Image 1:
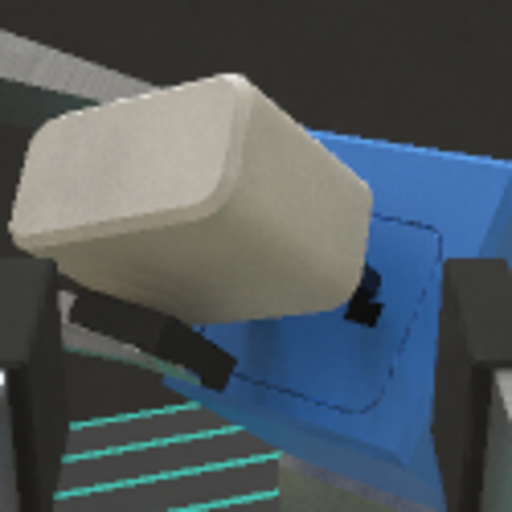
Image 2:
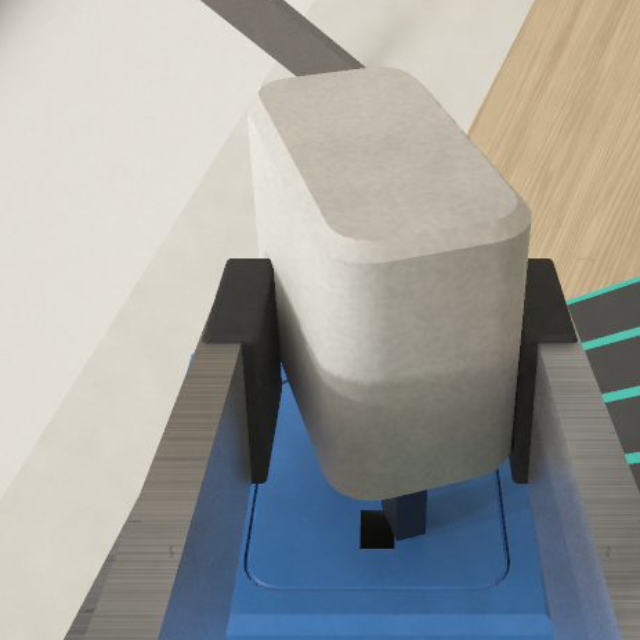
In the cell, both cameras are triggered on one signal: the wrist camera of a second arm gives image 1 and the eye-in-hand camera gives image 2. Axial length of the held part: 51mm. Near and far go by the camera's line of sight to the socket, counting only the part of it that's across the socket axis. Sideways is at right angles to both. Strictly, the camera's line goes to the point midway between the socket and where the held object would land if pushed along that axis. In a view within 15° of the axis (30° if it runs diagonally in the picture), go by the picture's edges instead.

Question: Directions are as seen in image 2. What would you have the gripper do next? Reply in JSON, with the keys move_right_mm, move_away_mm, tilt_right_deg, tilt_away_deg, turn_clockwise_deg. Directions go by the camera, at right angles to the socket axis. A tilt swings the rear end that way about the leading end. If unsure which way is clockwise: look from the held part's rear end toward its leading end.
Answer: {"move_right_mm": 0.0, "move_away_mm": 0.0, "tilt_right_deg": 0, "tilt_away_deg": 1, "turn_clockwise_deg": 18}
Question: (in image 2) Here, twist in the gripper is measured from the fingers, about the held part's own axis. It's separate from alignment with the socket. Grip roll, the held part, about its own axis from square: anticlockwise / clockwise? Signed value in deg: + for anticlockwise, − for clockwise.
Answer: 18.3
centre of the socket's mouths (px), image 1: (313, 298)
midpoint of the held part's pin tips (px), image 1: (310, 296)
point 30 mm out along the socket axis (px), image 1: (212, 224)
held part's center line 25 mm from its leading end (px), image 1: (224, 234)
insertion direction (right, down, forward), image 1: [0.56, 0.40, 0.72]
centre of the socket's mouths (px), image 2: (378, 470)
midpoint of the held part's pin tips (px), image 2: (378, 465)
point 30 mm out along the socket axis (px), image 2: (376, 294)
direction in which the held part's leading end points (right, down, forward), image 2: [0.00, 0.83, 0.55]
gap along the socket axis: 0.9 mm
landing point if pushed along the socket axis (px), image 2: (378, 470)
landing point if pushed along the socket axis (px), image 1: (313, 298)
